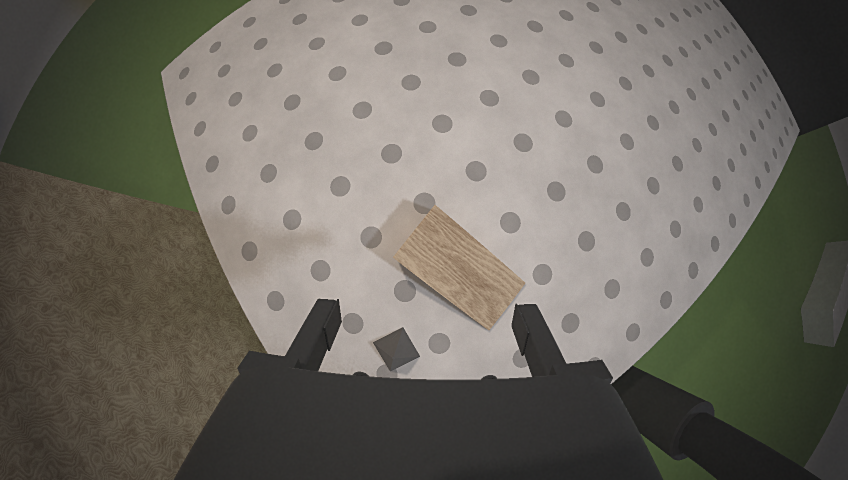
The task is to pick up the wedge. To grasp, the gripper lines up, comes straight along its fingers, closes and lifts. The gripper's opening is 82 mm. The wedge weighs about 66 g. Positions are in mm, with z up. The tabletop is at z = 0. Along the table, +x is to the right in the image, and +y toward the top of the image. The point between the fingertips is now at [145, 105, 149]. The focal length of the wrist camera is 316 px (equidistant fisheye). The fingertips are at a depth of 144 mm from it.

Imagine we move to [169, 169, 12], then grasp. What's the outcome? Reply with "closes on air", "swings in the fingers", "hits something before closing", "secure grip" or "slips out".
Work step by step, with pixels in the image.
Open fingertips: [408, 216] and [498, 219]
Their height above the table: 12 mm
Way in: clear.
The fingers overlap it by 24 mm from their tips.
They meet a corner or a slope.
That's too steep for friction to hold.
Answer: slips out

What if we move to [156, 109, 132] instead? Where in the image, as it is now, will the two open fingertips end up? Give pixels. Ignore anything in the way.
[369, 298] and [525, 301]

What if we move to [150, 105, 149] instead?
[351, 311] and [523, 314]

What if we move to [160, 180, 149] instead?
[373, 154] and [538, 160]

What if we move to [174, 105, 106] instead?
[407, 301] and [540, 302]

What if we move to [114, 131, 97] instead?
[316, 256] and [443, 260]

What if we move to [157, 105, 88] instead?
[383, 297] and [507, 299]

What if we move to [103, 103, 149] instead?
[264, 308] and [424, 319]

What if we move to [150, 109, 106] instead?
[368, 293] and [503, 296]
